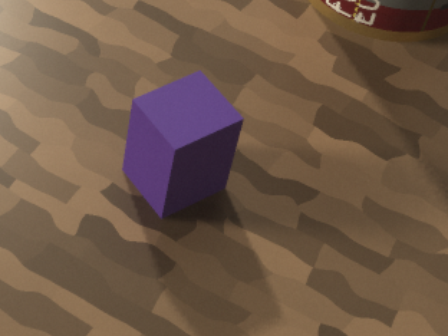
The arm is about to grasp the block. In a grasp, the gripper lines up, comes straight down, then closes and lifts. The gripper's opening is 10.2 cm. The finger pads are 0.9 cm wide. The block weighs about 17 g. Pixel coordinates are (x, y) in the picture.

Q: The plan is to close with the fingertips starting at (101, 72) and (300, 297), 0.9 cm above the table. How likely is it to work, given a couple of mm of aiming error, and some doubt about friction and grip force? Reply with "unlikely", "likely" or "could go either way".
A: likely
